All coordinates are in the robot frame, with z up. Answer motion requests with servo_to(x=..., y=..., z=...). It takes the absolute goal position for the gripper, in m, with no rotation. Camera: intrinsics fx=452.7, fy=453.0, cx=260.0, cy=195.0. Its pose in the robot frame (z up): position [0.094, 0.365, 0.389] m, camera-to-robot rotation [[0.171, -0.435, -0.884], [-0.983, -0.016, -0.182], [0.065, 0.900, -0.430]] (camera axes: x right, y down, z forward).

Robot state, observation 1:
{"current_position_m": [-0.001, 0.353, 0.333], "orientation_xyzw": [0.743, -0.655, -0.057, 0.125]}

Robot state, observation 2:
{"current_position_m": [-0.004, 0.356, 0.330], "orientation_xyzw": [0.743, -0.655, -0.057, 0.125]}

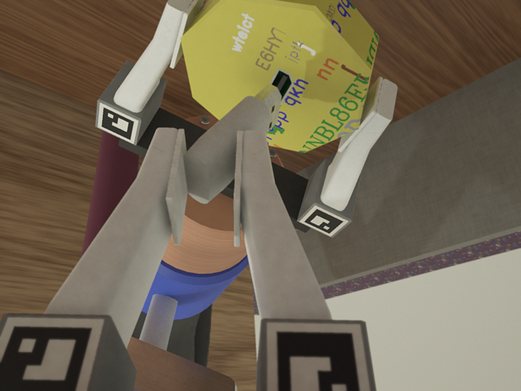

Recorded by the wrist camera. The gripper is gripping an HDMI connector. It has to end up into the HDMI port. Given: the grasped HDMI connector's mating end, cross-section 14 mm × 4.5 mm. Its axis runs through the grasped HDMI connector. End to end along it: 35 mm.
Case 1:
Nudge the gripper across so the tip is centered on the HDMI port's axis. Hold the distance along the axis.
servo_to(x=-0.008, y=0.357, z=0.330)

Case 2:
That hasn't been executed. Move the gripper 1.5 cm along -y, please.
servo_to(x=-0.004, y=0.341, z=0.330)

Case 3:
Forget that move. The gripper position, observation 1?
[-0.001, 0.353, 0.333]
